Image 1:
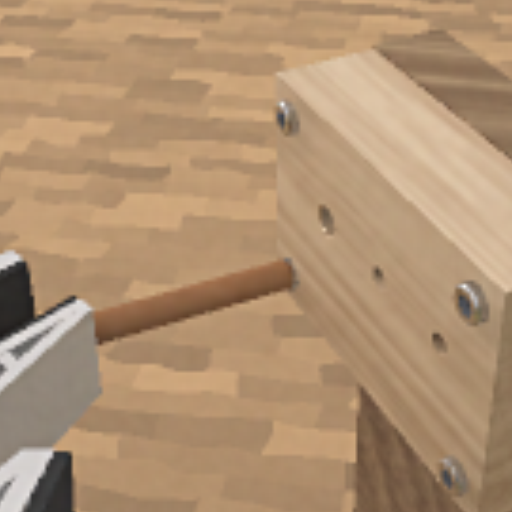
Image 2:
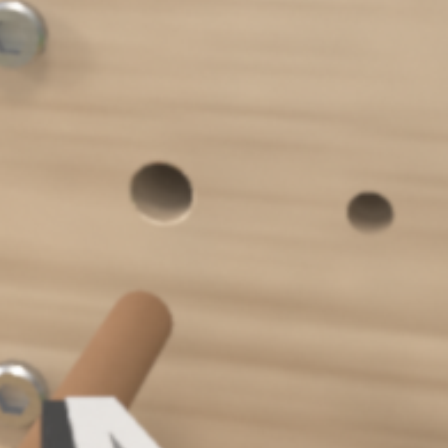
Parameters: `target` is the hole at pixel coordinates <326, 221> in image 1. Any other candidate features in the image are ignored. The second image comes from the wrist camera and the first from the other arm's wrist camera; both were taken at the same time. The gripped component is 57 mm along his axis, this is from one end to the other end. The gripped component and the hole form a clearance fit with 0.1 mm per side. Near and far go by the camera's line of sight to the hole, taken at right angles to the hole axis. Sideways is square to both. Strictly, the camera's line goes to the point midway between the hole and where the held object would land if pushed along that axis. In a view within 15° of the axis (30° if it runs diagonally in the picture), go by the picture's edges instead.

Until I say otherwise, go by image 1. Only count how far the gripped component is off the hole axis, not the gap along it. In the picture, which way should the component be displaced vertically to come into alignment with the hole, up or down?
Up

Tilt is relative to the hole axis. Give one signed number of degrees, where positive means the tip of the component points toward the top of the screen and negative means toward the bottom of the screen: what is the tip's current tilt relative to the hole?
-2

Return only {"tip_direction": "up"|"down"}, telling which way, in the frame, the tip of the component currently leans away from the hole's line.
{"tip_direction": "down"}

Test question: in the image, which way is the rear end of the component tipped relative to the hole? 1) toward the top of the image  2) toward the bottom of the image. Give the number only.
1

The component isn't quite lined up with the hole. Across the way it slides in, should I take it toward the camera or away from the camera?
toward
